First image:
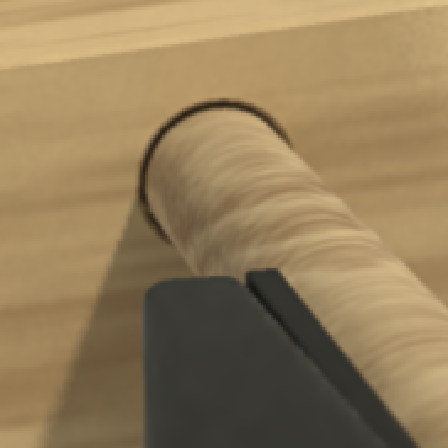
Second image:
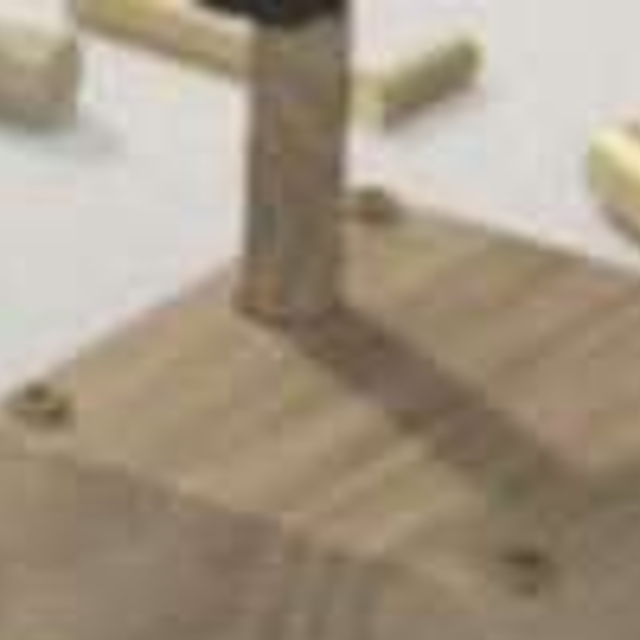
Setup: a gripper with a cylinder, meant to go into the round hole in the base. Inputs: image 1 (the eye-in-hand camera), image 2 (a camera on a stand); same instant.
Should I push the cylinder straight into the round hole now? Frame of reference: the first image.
Yes. It's lined up and straight, so push it straight in.
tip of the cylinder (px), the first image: (216, 178)
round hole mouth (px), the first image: (215, 178)
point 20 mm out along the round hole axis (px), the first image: (288, 265)
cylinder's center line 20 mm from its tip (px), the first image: (289, 266)
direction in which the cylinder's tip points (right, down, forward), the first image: [-0.06, -0.40, 0.92]
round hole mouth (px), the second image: (290, 300)
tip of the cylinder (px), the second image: (291, 298)
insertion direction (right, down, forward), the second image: [0.01, 0.80, 0.61]
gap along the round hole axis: 0.2 mm
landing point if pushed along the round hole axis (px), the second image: (290, 300)
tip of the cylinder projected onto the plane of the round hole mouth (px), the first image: (216, 177)
